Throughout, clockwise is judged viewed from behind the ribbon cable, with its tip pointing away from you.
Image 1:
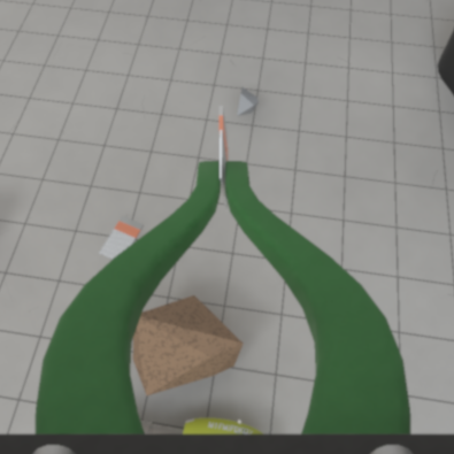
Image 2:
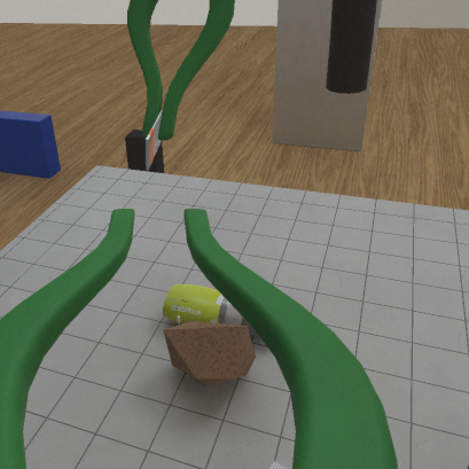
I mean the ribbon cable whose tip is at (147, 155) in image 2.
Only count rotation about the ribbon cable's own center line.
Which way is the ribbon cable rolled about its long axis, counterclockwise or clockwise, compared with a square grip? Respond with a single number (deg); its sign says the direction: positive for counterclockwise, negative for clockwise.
6
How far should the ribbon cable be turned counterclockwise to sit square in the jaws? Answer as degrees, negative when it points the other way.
-6
